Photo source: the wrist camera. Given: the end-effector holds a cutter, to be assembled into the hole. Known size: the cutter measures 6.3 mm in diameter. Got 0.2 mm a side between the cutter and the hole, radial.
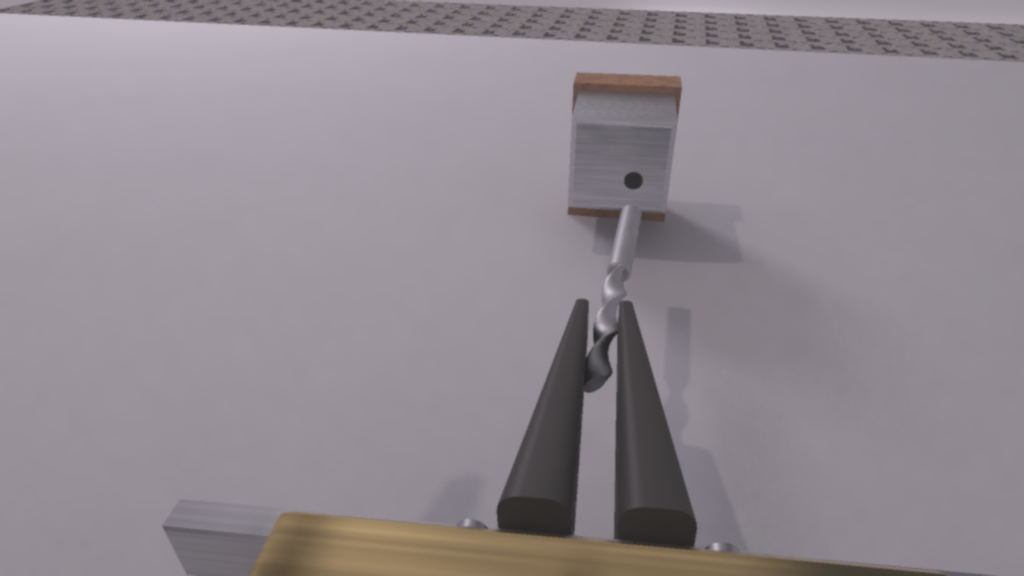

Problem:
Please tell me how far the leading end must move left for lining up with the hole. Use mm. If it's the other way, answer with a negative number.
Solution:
-0.2
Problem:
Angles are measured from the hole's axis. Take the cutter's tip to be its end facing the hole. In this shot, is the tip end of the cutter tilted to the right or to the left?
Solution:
It's tilted to the right.
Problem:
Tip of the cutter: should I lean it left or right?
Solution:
Left.
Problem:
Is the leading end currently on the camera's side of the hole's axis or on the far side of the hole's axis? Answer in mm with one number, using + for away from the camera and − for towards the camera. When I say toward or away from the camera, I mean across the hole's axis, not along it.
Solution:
-2.4
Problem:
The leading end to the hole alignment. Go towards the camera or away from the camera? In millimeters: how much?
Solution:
2.4 mm away
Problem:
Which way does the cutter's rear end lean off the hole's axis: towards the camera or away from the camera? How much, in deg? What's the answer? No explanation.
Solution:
1.2° towards
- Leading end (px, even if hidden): (631, 213)
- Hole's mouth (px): (633, 180)
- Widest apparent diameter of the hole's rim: 19 px
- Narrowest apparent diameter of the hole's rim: 18 px
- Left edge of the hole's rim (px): (623, 180)
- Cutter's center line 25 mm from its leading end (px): (623, 251)
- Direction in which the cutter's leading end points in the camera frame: [0.24, -0.51, 0.82]
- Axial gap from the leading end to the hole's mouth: 30.6 mm
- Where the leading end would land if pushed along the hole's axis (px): (633, 174)
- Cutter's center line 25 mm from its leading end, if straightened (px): (629, 253)
